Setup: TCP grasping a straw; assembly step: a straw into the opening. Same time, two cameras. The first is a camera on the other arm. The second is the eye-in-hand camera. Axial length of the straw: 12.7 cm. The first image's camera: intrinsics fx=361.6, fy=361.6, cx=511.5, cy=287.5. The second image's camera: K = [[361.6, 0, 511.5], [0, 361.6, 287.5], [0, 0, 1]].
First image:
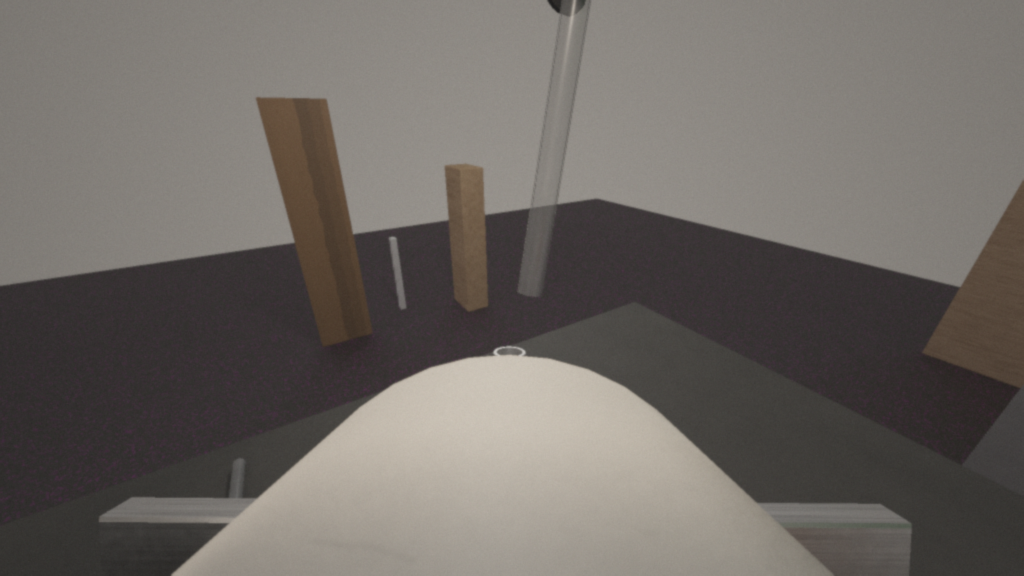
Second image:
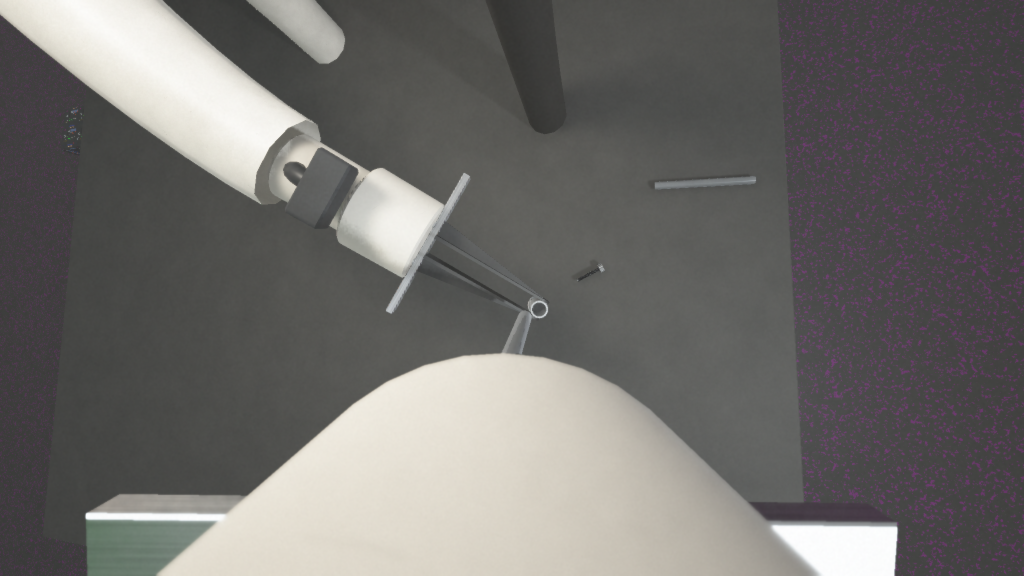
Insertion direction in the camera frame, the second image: [0.02, -0.07, 1.00]
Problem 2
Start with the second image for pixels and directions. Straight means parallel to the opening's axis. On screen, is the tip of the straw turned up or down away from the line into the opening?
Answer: up
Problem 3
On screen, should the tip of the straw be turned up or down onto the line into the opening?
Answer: down
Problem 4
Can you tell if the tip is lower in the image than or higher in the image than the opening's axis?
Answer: Lower
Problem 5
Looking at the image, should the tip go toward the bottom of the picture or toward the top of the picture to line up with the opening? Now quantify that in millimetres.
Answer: 2.1 mm up
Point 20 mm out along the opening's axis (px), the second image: x=540, y=312
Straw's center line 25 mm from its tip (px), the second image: x=521, y=325
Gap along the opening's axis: 30.3 mm
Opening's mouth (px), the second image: x=539, y=309
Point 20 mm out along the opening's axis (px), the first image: x=509, y=310
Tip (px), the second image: x=524, y=317
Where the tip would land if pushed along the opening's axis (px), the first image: x=528, y=360
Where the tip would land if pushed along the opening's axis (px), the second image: x=524, y=311
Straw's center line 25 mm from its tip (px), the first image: x=539, y=235
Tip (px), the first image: x=529, y=293
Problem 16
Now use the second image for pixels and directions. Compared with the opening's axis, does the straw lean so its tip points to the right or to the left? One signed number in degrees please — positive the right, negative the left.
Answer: 6
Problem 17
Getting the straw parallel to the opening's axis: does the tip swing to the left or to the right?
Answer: Left
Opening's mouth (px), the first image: x=509, y=351
